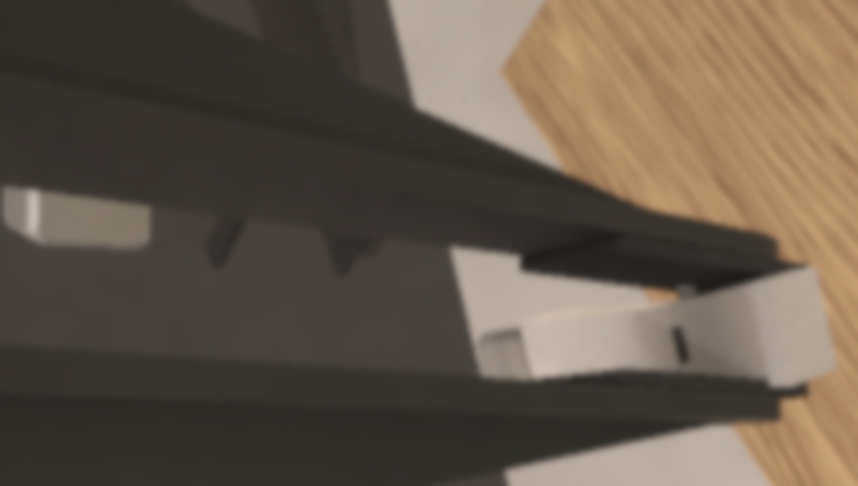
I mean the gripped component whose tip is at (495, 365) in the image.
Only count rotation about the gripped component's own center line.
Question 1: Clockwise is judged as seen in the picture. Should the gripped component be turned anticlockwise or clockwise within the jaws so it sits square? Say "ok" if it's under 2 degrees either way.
clockwise

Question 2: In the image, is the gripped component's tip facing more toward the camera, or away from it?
away

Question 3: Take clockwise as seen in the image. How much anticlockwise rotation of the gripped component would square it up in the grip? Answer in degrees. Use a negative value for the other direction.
-17

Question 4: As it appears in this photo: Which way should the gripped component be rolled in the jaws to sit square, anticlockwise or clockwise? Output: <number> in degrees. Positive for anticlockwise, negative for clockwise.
-17

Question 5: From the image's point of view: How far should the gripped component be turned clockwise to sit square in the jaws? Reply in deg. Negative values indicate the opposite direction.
17
